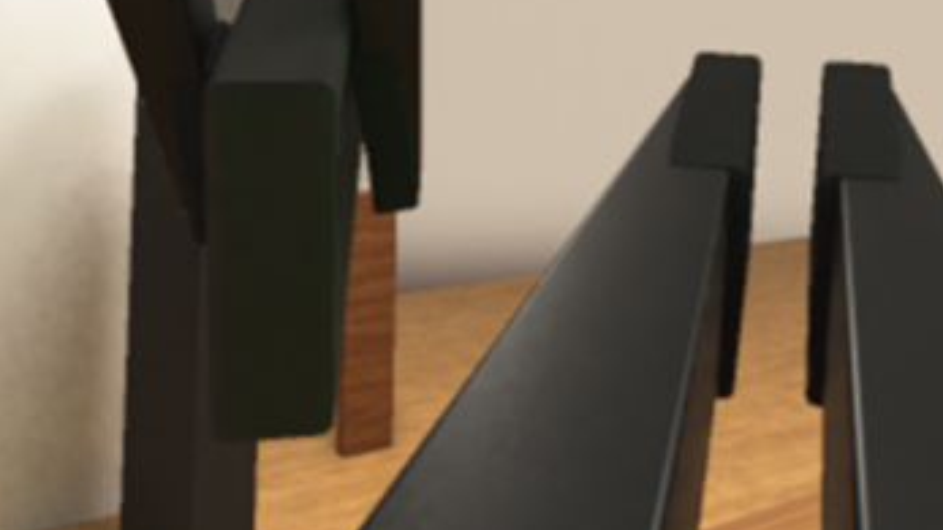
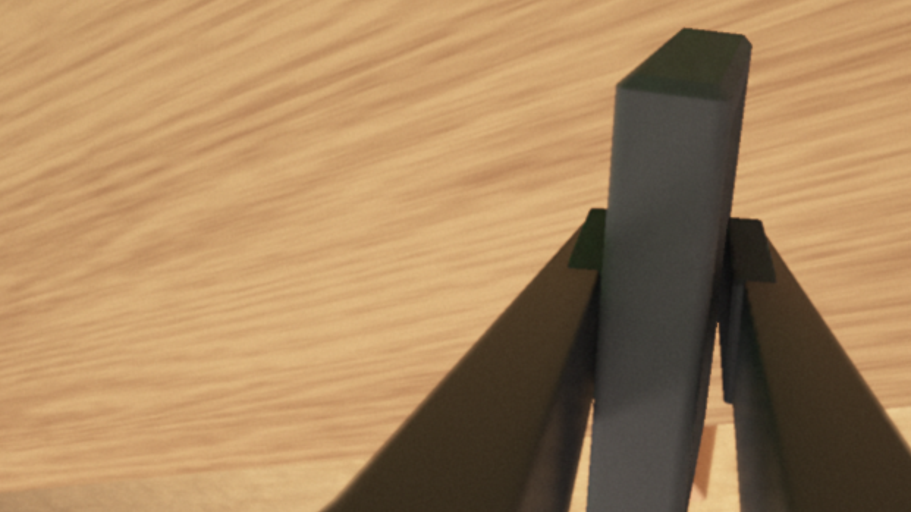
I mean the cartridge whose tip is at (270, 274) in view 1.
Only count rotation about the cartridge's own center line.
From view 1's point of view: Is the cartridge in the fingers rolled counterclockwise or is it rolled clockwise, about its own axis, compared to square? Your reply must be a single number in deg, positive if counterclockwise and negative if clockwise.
-8
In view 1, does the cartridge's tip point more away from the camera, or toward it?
Toward
